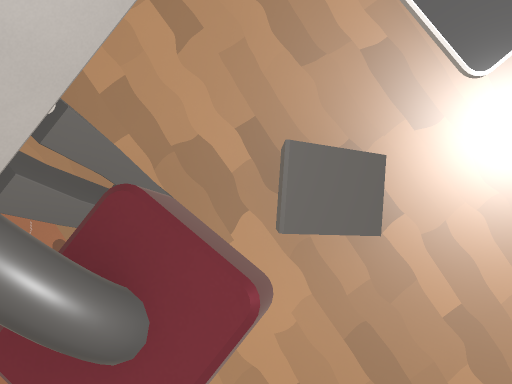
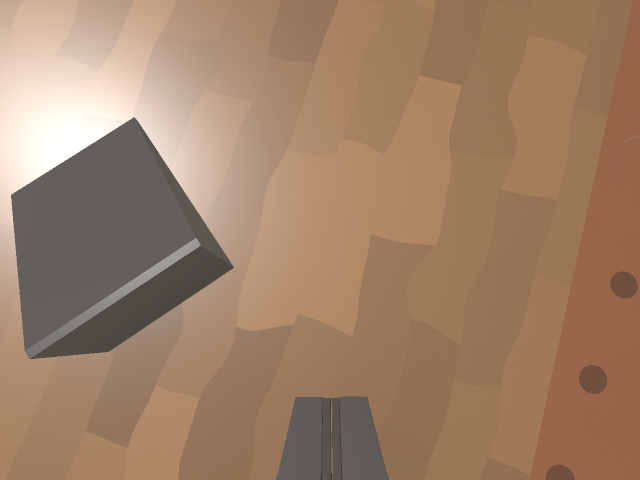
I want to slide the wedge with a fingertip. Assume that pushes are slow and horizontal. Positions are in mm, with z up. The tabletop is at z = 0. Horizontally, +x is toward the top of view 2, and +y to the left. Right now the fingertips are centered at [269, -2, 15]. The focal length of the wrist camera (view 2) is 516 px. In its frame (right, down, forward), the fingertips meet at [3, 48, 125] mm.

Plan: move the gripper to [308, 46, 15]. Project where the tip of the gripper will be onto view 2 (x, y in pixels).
[141, 278]

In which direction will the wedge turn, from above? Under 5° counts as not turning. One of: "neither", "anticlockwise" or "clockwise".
neither
